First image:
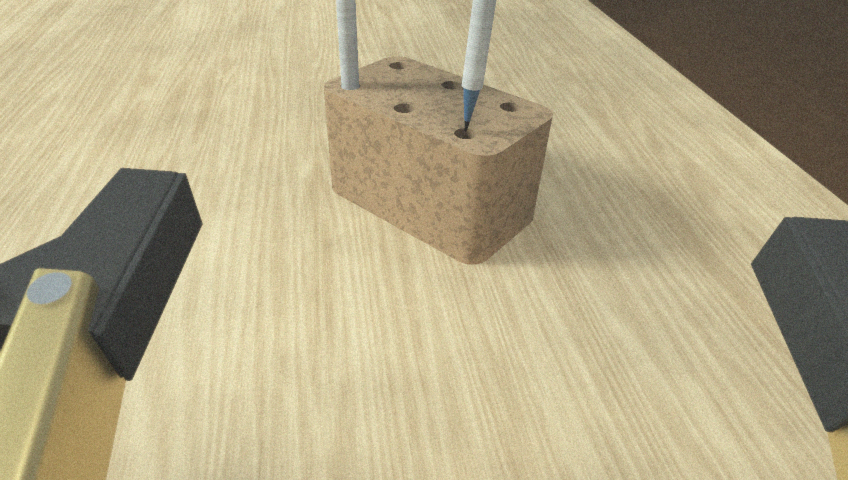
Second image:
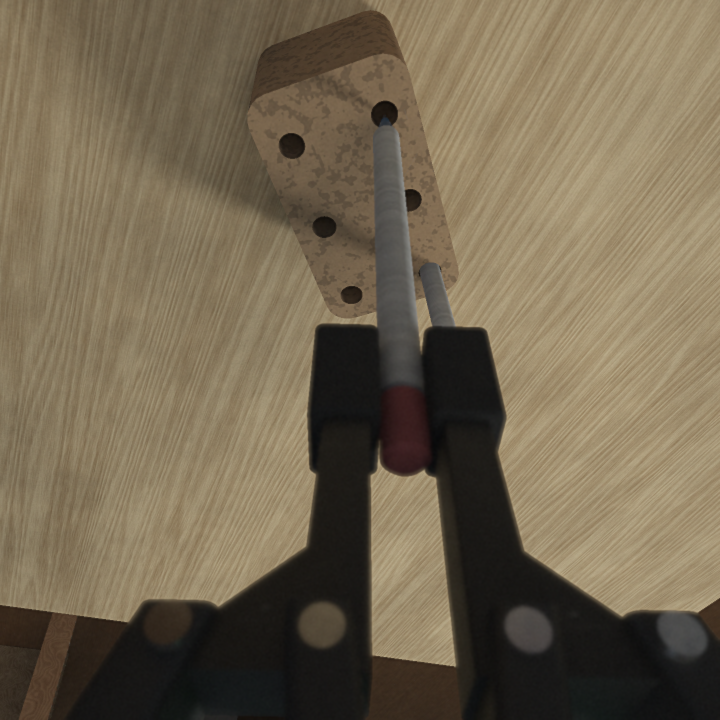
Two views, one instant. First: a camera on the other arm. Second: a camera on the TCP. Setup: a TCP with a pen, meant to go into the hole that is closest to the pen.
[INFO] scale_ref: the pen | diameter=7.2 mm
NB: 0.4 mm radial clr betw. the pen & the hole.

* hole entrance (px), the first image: (465, 133)
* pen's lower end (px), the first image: (465, 131)
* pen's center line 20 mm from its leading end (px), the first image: (473, 76)
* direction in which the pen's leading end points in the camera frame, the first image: [-0.09, 0.79, 0.60]
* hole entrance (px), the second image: (384, 114)
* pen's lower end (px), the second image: (384, 115)
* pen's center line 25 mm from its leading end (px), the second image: (386, 150)
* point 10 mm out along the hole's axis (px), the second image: (387, 127)
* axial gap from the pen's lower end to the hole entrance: 1 mm
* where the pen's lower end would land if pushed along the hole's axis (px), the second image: (384, 114)
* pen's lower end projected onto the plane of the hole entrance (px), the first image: (465, 133)
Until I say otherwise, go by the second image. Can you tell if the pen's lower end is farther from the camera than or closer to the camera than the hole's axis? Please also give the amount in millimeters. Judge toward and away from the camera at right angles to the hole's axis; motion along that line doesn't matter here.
0 mm
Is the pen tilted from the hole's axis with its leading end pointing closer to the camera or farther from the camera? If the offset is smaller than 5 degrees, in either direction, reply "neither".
neither
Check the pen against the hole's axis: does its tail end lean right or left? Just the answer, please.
left
